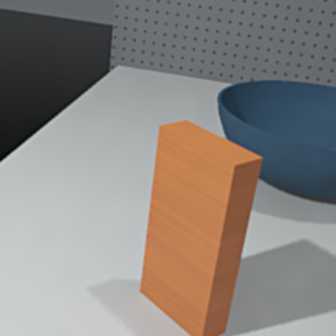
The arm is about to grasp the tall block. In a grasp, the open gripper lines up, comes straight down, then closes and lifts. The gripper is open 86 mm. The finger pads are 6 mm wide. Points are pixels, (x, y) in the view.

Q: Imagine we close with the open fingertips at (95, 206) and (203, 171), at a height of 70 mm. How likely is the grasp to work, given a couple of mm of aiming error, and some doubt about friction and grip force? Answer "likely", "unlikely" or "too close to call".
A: too close to call
